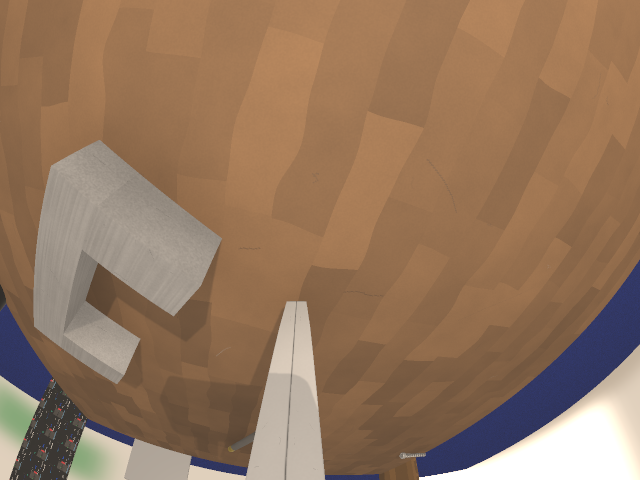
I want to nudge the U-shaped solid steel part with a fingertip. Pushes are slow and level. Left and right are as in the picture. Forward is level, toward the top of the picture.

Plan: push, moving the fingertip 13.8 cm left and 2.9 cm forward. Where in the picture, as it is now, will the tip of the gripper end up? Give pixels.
[61, 258]

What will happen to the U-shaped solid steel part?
It slides, and turns counterclockwise by about 25° (seen from above).

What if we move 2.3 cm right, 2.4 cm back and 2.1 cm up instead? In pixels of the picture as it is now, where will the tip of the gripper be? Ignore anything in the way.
[344, 371]

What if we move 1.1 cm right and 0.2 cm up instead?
[320, 313]
